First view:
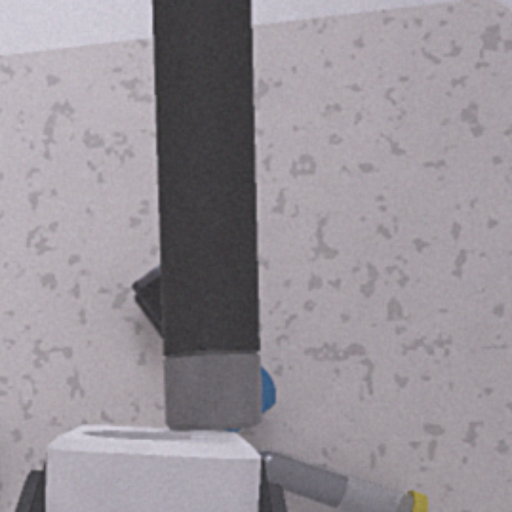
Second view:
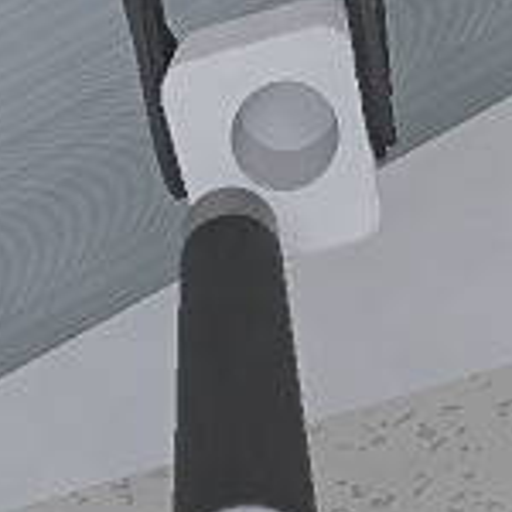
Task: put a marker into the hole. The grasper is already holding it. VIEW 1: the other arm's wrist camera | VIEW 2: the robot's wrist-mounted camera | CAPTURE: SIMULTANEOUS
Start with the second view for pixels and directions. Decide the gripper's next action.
Tilt the marker's tail end 5 deg left, pivoting on its leading end. Move the marker 7 mm right and 17 mm to the near side. Then slide it straight in.
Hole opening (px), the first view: (137, 435)
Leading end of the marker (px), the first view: (213, 428)
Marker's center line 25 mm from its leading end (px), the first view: (209, 285)
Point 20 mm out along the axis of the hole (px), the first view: (143, 308)
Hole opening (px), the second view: (284, 137)
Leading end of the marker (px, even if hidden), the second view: (229, 233)
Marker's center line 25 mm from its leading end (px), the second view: (232, 295)
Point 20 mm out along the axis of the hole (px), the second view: (280, 178)
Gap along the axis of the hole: 1 mm
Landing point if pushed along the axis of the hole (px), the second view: (229, 231)
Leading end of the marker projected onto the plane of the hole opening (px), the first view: (213, 432)

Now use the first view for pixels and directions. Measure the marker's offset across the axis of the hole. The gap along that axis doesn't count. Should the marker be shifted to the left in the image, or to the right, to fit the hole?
It should be shifted to the left.

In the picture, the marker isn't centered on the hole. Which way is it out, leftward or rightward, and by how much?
Rightward, 13 mm
